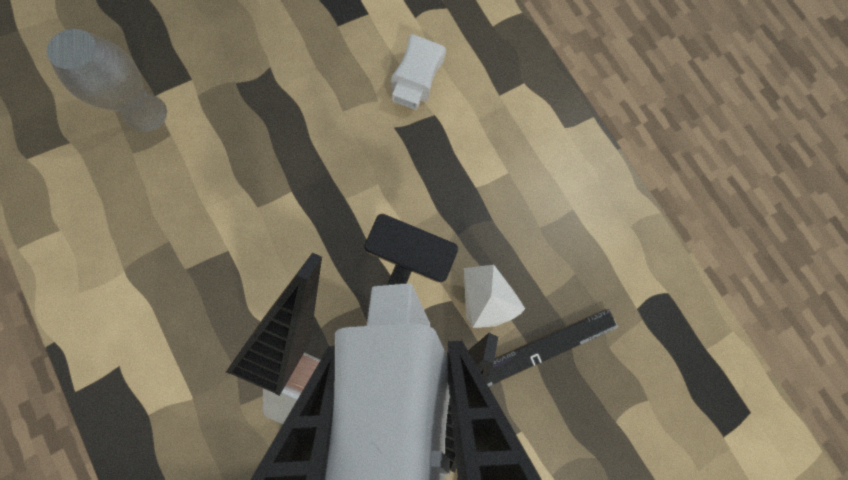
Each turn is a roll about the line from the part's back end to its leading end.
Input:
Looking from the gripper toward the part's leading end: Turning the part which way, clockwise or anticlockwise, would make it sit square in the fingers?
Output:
Clockwise
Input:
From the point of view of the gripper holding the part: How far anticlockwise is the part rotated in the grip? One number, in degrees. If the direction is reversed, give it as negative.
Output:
13
